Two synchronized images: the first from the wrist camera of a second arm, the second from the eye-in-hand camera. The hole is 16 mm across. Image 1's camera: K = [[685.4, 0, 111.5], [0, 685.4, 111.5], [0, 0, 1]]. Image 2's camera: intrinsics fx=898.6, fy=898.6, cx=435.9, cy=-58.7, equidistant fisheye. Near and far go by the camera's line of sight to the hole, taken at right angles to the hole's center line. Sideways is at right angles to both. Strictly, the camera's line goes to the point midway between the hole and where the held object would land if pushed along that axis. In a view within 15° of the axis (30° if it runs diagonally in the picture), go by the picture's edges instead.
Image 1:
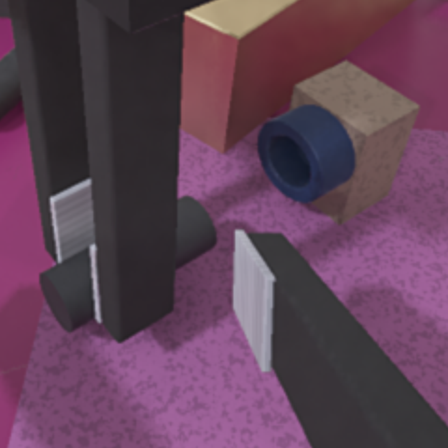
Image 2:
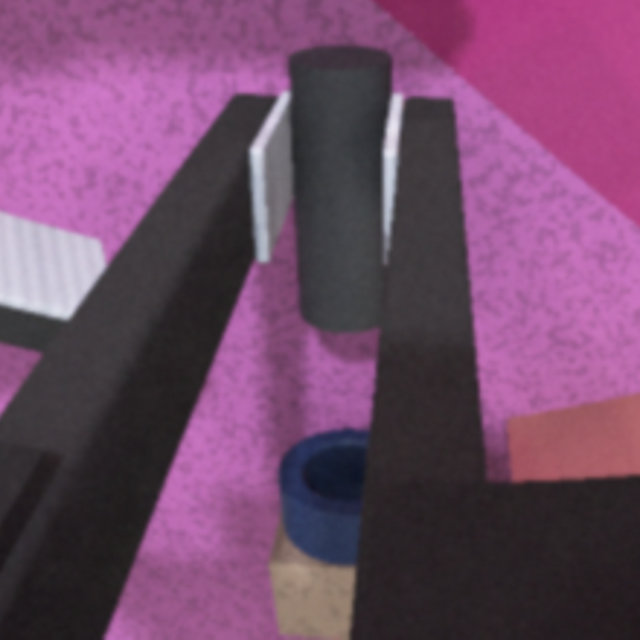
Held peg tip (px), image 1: [197, 222]
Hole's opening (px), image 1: [287, 162]
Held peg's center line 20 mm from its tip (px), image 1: [136, 256]
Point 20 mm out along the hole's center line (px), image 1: [233, 191]
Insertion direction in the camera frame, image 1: [0.83, -0.36, 0.42]
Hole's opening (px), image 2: [348, 469]
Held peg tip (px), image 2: [346, 309]
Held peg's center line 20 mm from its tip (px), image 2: [343, 201]
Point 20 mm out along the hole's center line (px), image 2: [343, 382]
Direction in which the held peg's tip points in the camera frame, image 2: [-0.01, 0.99, 0.12]
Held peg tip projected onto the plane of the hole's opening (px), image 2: [353, 451]
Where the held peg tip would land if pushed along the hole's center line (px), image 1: [283, 174]
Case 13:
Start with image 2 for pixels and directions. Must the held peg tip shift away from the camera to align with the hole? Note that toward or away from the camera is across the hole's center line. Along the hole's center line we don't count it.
No
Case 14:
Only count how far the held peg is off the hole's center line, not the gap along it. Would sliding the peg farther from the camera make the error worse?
Yes
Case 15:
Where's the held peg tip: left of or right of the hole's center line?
Right
